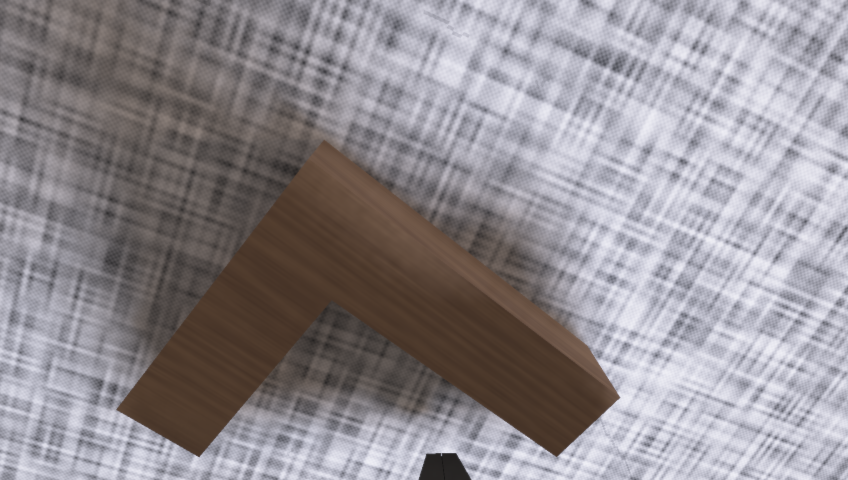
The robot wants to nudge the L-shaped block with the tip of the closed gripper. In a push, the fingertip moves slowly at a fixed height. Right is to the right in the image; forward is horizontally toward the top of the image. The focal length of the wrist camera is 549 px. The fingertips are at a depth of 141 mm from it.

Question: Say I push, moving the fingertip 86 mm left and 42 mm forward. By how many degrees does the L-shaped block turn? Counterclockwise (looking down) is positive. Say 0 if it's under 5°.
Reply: -37
